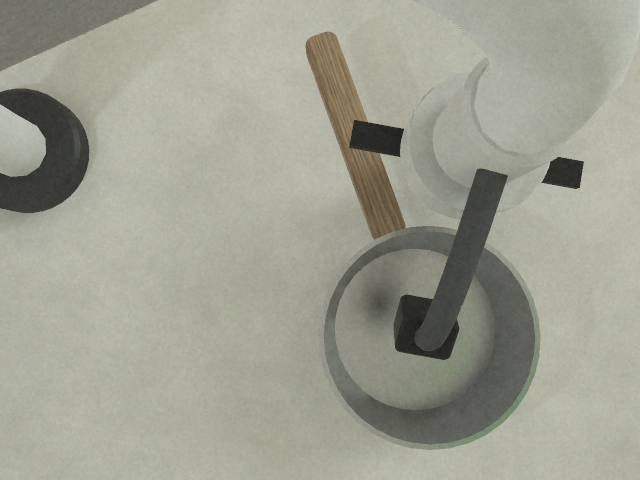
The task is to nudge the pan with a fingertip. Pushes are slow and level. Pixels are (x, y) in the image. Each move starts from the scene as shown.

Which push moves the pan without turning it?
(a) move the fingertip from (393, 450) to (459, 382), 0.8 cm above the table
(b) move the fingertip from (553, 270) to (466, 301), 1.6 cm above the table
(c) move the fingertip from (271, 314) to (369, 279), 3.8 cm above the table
(b)
